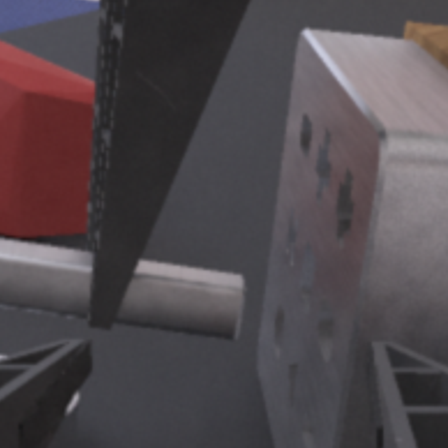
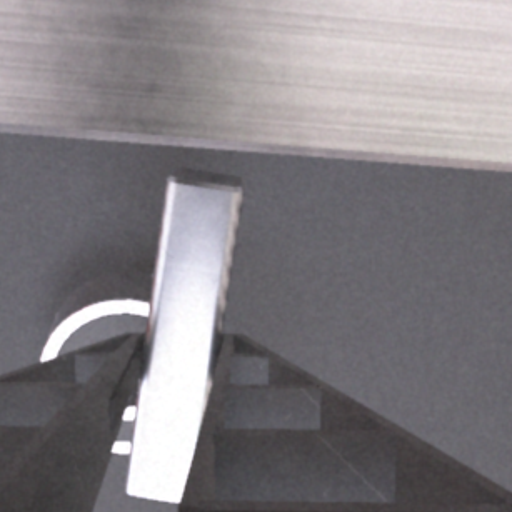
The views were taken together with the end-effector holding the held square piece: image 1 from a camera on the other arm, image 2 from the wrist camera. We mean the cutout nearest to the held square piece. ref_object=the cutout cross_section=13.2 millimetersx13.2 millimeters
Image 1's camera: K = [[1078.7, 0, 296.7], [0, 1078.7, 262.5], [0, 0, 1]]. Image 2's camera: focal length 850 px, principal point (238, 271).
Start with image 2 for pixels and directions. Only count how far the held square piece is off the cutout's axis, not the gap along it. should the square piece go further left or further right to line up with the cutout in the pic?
further left
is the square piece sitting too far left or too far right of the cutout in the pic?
too far right
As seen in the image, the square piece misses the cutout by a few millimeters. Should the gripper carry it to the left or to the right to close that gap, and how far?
To the left, 4.6 mm
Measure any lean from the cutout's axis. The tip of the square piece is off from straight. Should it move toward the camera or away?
toward
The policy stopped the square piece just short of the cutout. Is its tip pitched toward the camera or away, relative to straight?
Its tip is pitched away from the camera.
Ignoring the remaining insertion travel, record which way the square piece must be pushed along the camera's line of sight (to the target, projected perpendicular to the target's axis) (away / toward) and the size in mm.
Toward, 5.9 mm
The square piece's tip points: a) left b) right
b
